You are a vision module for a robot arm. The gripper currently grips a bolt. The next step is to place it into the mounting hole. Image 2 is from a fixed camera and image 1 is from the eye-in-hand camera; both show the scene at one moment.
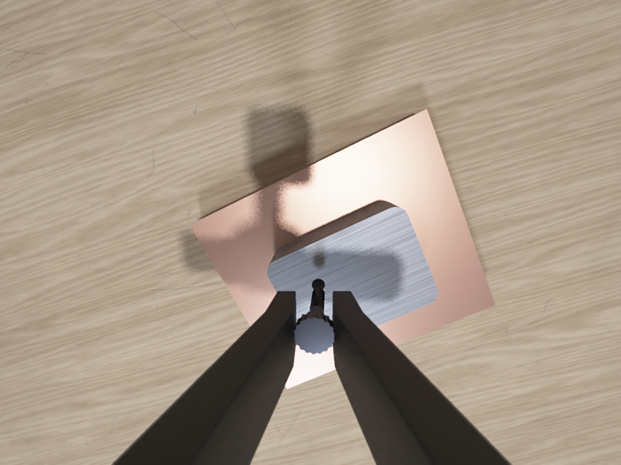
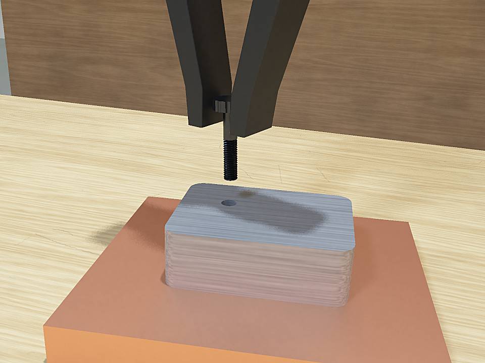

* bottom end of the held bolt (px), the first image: (318, 293)
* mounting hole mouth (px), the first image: (318, 284)
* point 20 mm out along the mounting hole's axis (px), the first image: (318, 303)
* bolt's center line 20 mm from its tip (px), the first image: (316, 315)
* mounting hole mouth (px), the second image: (228, 202)
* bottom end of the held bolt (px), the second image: (230, 178)
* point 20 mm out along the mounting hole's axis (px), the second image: (230, 159)
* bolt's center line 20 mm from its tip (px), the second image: (230, 133)
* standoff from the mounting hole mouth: 11.1 mm
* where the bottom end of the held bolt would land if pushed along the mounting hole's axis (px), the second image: (229, 202)
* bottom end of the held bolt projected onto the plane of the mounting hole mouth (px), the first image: (318, 283)
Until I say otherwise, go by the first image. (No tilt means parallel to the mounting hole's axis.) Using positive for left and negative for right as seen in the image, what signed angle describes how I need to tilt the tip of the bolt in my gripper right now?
3°
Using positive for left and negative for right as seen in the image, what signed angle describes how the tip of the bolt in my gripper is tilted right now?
-3°
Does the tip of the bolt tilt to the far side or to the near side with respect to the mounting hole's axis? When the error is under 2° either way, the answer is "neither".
neither
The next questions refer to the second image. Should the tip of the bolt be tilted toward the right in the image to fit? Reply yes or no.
no
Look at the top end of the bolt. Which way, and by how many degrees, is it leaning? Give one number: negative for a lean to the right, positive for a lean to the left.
+2°
